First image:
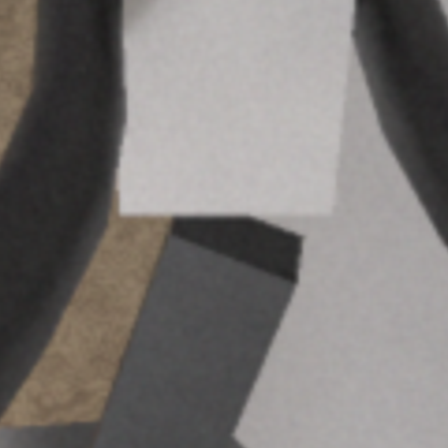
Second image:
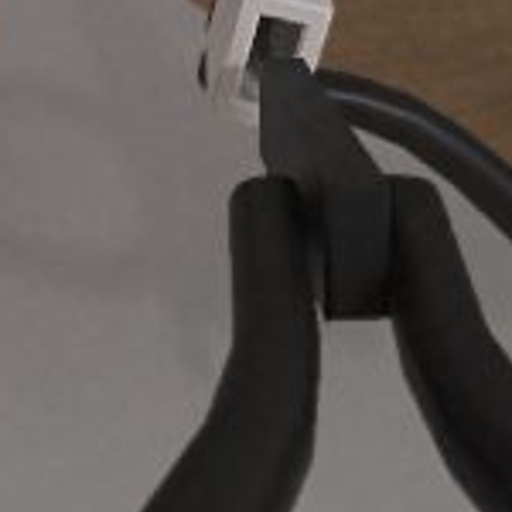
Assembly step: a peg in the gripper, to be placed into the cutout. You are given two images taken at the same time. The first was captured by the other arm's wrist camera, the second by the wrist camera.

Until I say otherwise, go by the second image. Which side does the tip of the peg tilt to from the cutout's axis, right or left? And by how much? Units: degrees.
Left, 5 deg
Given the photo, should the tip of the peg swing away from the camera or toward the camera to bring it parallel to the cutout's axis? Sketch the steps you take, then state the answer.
Tip at (280, 104)
30 mm back along its center line: (331, 203)
If it were straight, that would be at (304, 288)
The difference has a component of 74.6 px toward the camera
At about 12.04 px/mm, that's 74.6 / 12.04 = 6.2 mm
Its rear end leans asin(6.2 / 30) = 12° that way, so its tip points away from the camera
Answer: Toward
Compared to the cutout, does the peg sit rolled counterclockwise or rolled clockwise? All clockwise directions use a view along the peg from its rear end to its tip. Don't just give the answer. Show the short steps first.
Across its tip, its midline runs from (263, 104) to (297, 104)
Matched to the cutout, that would run from (263, 100) to (297, 108)
So it's rolled about 15° counterclockwise
Answer: Counterclockwise
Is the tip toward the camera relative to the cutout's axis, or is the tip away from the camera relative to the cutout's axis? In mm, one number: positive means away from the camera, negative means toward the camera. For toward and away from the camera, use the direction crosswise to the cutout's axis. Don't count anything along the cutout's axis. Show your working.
The second image: tip at (280, 104), cutout at (269, 64)
The first image: tip at (240, 230), cutout at (219, 163)
Let g be the gap along the axis, d the offset away from the second image's camera, and s the offset to the right in the second image
s ≈ 0.6 mm
In the second image it looks 3.9 mm out along the axis: 0.42 g + 0.91 d = 3.9
In the first image it looks 4.3 mm out along the axis: 0.68 g + 0.18 d + 0.71 s = 4.3
Solving: g = 5.2 mm, d = 1.9 mm
Answer: 1.9
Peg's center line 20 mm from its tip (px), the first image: (169, 412)
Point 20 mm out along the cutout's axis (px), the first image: (208, 355)
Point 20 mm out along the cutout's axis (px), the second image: (281, 163)
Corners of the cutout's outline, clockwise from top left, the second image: (260, 16), (303, 27), (278, 111), (235, 100)
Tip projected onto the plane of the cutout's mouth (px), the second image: (277, 81)
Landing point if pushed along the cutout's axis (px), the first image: (243, 177)
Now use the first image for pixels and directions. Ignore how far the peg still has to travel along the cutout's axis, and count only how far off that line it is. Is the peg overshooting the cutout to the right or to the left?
right
